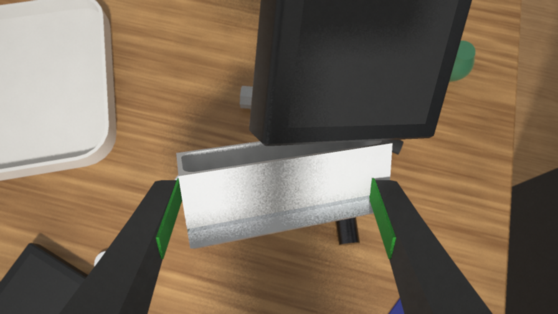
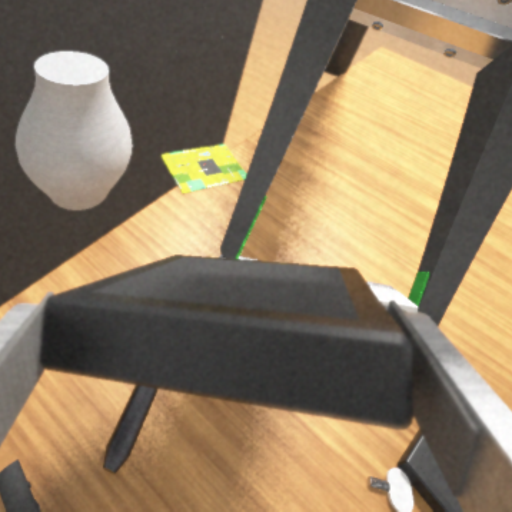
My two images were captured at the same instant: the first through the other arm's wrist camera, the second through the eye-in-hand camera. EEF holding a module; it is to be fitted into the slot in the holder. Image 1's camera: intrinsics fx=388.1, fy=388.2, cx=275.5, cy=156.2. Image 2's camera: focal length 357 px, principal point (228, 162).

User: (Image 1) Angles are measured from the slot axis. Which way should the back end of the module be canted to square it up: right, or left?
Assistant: It should be canted left.
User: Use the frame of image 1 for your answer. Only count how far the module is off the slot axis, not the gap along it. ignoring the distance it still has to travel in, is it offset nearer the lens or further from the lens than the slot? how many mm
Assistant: nearer the lens, 2.6 mm
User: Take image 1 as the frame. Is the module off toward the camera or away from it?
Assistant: toward
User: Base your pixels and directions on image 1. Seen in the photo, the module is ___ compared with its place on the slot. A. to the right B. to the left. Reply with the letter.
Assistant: A
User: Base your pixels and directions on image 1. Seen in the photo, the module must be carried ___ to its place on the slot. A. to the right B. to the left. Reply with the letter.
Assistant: B
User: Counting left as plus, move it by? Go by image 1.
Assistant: 18.6 mm
